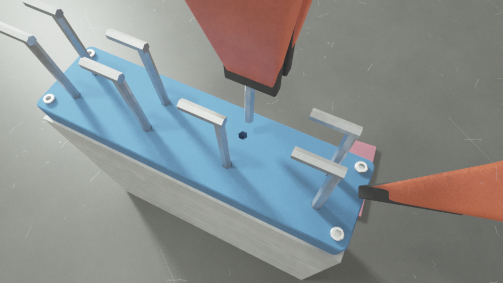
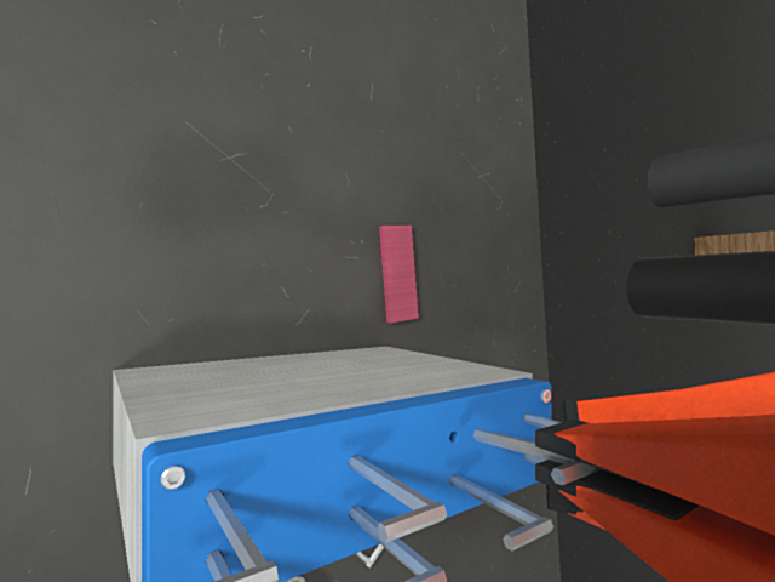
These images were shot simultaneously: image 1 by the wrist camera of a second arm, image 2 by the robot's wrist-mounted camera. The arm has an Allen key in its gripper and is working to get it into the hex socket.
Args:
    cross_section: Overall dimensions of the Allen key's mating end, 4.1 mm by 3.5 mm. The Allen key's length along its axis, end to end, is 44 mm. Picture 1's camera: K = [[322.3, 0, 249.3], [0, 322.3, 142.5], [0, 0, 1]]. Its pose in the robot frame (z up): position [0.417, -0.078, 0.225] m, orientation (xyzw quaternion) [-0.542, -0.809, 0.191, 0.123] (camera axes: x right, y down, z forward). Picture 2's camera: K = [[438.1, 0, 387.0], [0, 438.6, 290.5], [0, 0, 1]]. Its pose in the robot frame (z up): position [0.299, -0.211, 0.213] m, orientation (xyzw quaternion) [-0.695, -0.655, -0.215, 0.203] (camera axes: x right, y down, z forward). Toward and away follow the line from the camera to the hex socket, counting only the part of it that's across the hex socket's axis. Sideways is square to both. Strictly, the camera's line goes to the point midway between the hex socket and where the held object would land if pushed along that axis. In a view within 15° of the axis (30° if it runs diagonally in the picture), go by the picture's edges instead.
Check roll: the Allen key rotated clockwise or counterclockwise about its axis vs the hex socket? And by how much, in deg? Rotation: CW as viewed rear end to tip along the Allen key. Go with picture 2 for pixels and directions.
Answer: Can't tell exactly from this view: probably between 12 degrees clockwise and 16 degrees counterclockwise. I'd look again from closer, or from another side.

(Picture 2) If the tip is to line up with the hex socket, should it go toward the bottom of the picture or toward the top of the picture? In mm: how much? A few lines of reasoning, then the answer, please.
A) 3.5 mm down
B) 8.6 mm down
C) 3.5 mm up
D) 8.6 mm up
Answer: Tip at (477, 434), hex socket at (453, 436)
Gap along the axis ≈ 9.7 mm
Pushed straight in, it lands at (457, 427)
Its miss has a component of 10.2 px toward the top of the picture
Scale that way ≈ 2.9 px/mm
Offset = 10.2 / 2.9 = 3.5 mm
=> A

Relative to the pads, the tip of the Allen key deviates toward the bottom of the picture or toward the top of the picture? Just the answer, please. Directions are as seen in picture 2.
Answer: Down

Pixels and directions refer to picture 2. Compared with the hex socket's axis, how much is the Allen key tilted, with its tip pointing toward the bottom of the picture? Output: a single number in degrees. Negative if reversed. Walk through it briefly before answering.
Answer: Tip at (477, 434)
30 mm back along its center line: (553, 453)
If it were straight, that would be at (554, 463)
The difference has a component of 8.7 px toward the top of the picture
At about 3.65 px/mm, that's 8.7 / 3.65 = 2.4 mm
Its rear end leans asin(2.4 / 30) = 5° that way, so its tip points toward the bottom of the picture
=> 5

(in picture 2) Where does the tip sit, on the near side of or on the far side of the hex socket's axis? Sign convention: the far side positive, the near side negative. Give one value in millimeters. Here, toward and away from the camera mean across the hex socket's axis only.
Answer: 0.0
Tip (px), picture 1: (248, 120)
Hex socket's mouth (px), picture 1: (242, 135)
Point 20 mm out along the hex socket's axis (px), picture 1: (241, 111)
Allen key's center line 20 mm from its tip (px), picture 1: (249, 88)
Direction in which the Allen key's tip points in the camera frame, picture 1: [-0.02, 0.52, 0.85]
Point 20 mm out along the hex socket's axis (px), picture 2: (497, 454)
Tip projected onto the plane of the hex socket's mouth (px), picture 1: (249, 131)
